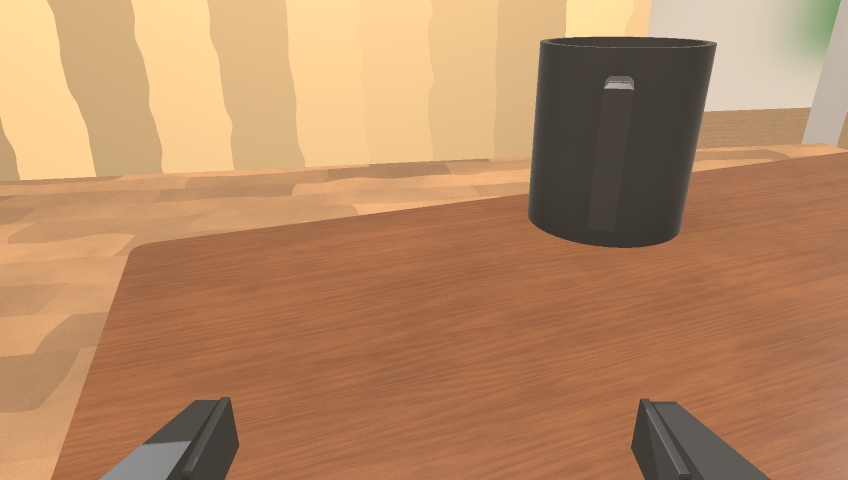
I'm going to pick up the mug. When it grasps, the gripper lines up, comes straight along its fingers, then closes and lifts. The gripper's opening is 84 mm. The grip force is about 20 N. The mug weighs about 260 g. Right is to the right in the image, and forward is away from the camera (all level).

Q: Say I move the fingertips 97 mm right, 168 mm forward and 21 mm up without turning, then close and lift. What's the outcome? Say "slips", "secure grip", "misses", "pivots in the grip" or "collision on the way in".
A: secure grip
